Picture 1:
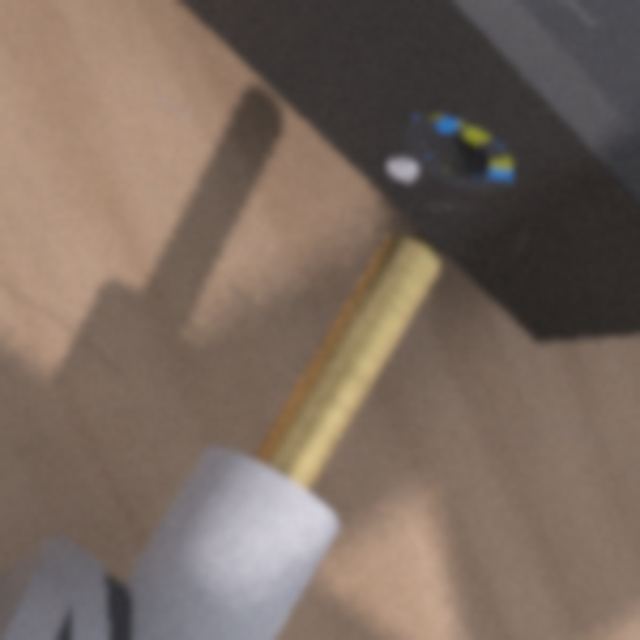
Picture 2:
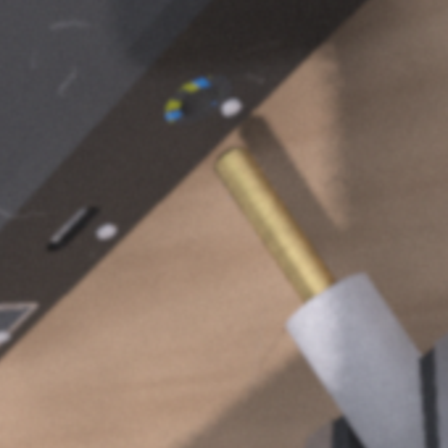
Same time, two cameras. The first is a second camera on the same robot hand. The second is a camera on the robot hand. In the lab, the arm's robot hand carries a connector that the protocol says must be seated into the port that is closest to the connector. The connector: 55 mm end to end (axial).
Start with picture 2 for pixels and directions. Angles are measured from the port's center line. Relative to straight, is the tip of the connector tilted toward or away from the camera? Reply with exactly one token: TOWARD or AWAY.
TOWARD
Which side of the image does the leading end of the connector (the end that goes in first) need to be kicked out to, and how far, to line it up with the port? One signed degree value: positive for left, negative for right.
-4°
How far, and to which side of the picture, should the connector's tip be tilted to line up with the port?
4° to the right
